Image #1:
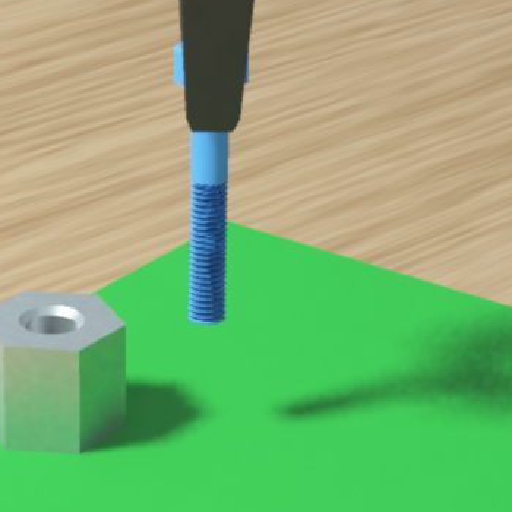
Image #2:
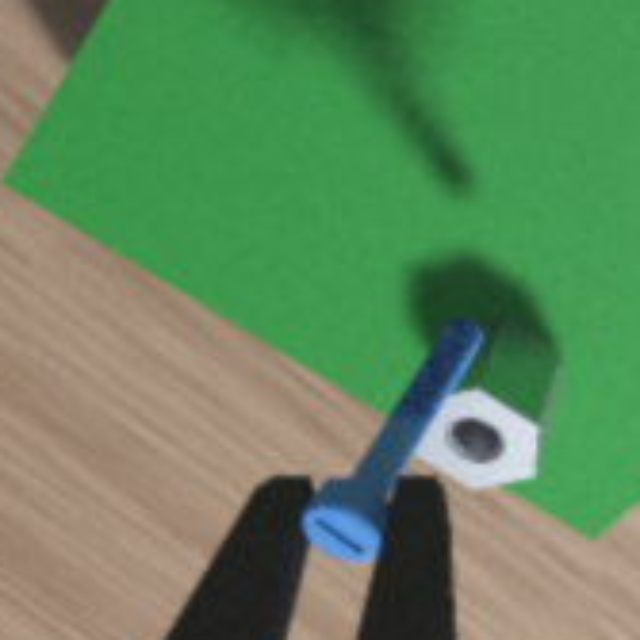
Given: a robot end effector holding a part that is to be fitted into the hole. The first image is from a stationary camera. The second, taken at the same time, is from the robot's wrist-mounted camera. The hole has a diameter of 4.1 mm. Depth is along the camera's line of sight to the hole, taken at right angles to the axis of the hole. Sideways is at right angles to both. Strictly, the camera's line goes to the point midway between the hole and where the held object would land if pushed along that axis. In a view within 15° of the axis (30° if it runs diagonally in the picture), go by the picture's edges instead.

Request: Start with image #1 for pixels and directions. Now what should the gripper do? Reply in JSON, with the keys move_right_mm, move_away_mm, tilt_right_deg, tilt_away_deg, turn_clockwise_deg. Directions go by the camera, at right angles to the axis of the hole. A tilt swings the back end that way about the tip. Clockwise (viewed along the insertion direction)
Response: {"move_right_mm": -12.2, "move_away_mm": 0.4, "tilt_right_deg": 0, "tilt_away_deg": -8, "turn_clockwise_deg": 0}
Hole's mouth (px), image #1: (51, 319)
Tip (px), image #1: (206, 319)
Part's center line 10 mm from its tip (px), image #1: (209, 195)
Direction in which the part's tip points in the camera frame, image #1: [-0.01, 0.94, 0.34]
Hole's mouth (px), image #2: (474, 440)
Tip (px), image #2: (465, 331)
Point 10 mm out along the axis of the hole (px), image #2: (442, 531)
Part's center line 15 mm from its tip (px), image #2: (381, 465)
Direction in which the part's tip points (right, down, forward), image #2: [0.26, -0.60, 0.75]
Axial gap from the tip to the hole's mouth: 0.3 mm
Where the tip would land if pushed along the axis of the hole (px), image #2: (466, 328)
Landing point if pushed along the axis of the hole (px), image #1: (206, 323)
